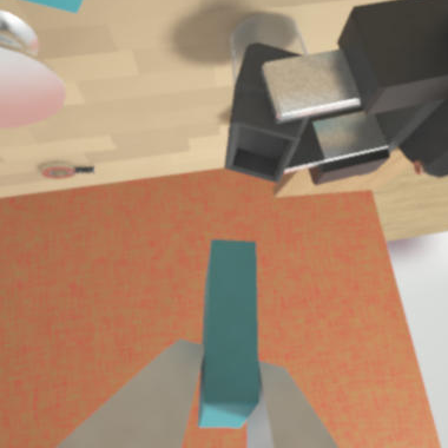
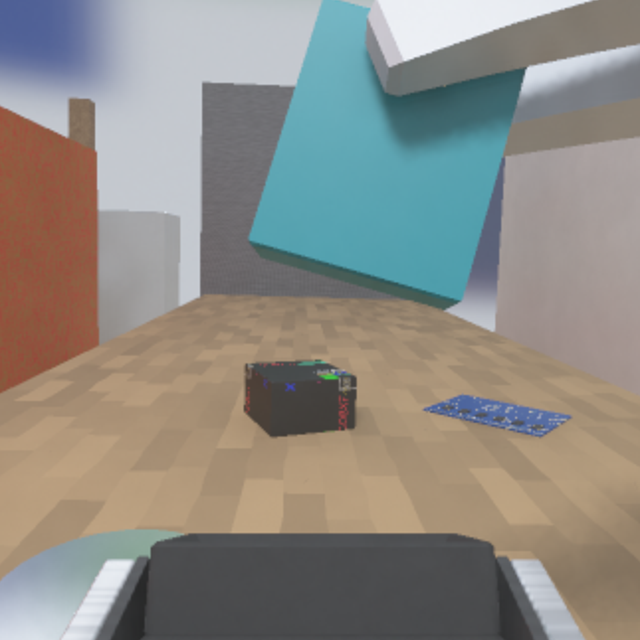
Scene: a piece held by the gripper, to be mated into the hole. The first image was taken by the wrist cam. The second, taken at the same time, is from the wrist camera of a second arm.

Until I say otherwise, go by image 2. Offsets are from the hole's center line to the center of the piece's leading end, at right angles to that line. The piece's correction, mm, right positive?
-3.8 mm

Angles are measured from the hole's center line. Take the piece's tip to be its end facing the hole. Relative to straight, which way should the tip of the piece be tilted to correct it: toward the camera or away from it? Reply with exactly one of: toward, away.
toward

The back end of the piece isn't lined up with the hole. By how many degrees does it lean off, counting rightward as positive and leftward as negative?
+16.7°

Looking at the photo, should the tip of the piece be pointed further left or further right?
It should be pointed further right.

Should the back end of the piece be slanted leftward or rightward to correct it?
It should be slanted leftward.
